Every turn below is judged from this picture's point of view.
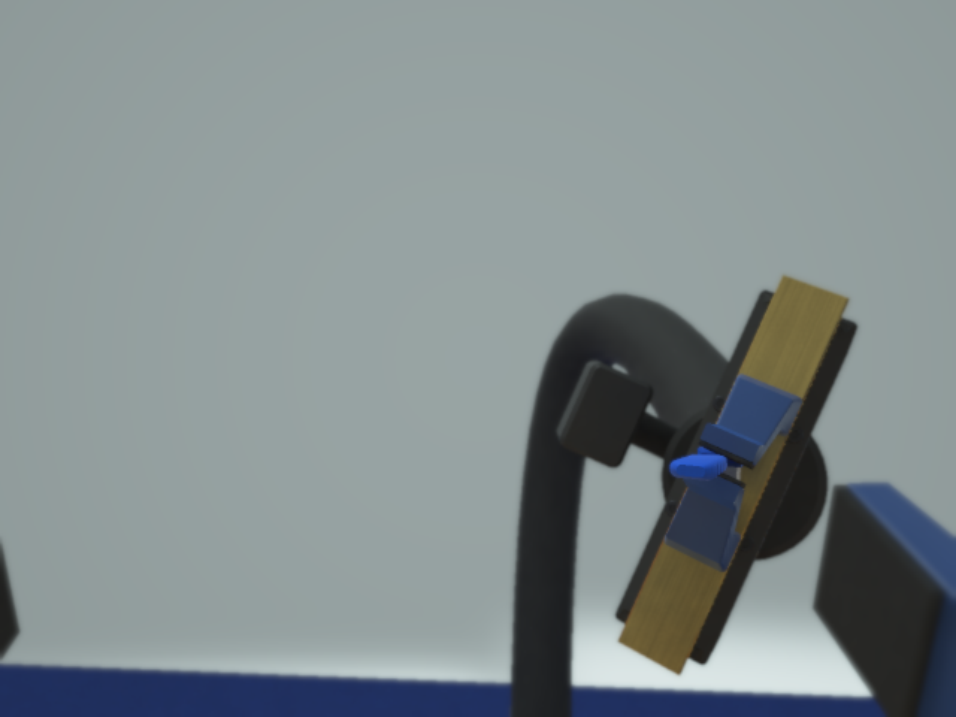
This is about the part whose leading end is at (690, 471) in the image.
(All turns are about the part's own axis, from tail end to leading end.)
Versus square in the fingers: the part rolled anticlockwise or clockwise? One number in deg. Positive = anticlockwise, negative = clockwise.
19
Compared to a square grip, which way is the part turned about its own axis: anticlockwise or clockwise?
anticlockwise
